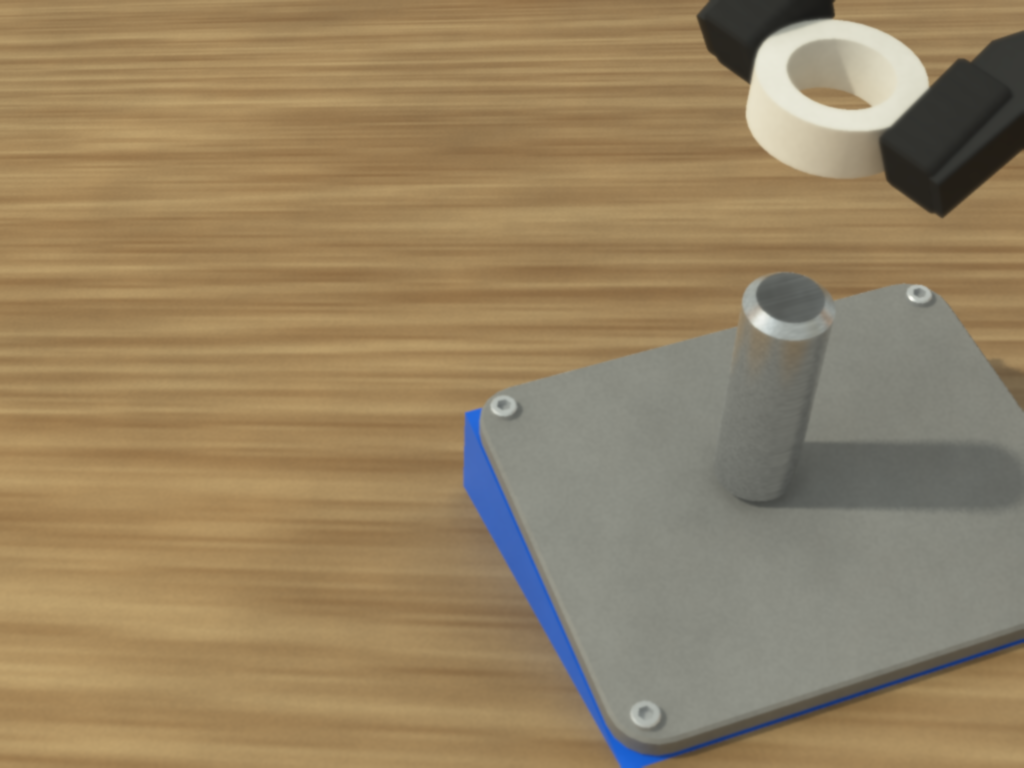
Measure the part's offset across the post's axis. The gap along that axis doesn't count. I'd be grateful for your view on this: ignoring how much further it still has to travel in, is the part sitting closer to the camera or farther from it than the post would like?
farther

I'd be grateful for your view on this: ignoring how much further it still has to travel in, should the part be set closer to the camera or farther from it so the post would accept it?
closer
